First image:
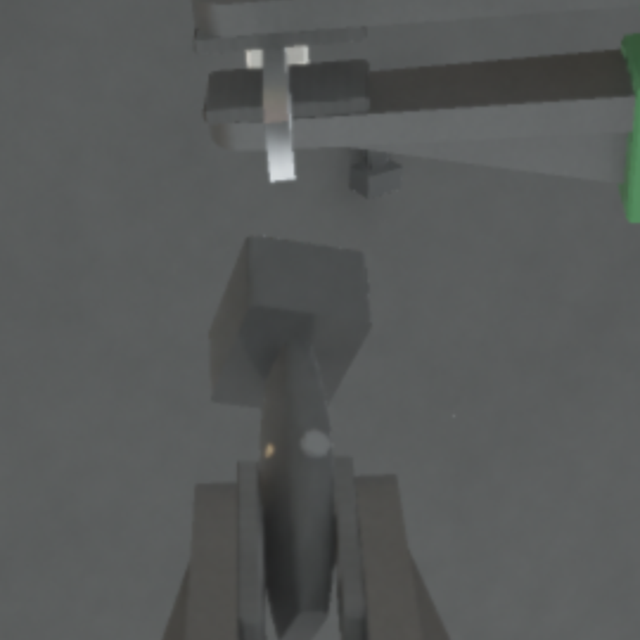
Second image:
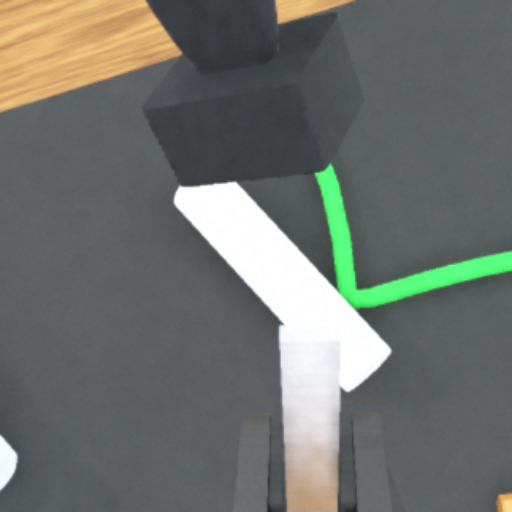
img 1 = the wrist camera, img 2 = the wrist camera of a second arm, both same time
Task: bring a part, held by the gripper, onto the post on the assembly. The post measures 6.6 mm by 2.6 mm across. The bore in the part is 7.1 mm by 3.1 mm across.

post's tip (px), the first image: (279, 151)
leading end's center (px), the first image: (284, 293)
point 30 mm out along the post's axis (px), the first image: (287, 313)
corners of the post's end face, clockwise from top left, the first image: (264, 123), (288, 120), (294, 178), (270, 181)
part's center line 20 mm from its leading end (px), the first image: (294, 474)
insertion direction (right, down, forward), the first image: [-0.01, -0.70, 0.72]
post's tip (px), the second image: (310, 333)
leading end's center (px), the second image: (272, 145)
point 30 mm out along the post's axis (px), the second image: (307, 55)
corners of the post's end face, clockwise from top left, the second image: (280, 326), (340, 325), (341, 340), (279, 341)
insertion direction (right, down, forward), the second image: [0.02, 0.67, 0.74]
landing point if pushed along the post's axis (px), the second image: (280, 331)
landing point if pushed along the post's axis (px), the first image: (279, 179)
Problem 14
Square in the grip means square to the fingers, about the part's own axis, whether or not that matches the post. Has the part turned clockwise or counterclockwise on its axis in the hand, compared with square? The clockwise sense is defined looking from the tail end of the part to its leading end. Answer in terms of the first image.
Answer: clockwise
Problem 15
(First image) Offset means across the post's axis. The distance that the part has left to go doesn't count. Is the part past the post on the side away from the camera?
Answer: Yes
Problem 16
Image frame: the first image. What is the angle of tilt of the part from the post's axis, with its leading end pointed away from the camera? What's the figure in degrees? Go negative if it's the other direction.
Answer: -19.0
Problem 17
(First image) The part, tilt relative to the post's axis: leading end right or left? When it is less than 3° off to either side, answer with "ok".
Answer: ok
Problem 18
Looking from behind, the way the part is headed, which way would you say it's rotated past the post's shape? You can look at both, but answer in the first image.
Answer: Clockwise.
